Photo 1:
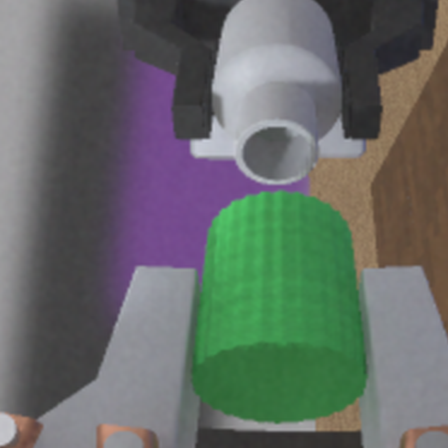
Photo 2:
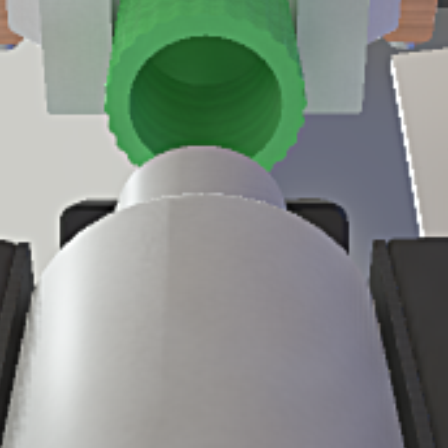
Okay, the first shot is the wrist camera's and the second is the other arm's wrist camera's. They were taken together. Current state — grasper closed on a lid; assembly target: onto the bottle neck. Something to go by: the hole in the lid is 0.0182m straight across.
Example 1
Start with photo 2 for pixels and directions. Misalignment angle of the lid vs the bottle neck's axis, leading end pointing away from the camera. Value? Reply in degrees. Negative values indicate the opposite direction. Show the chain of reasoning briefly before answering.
Leading end at (205, 105)
20 mm back along its center line: (204, 36)
If it were straight, that would be at (204, 36)
The difference has a component of 0.4 px towards the camera
At about 6.8 px/mm, that's 0.4 / 6.8 = 0.1 mm
Its rear end leans asin(0.1 / 20) = 0° that way
Answer: 0
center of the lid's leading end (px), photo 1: (279, 242)
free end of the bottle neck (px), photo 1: (276, 154)
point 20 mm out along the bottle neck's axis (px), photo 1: (276, 226)
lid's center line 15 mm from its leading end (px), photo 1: (279, 315)
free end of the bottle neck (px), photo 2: (201, 217)
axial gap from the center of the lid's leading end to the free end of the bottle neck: 24.2 mm
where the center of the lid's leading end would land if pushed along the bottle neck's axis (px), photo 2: (207, 220)
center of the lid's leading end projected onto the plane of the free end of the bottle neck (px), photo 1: (279, 153)

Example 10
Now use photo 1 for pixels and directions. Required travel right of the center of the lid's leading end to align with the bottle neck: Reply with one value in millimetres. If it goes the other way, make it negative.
-0.6
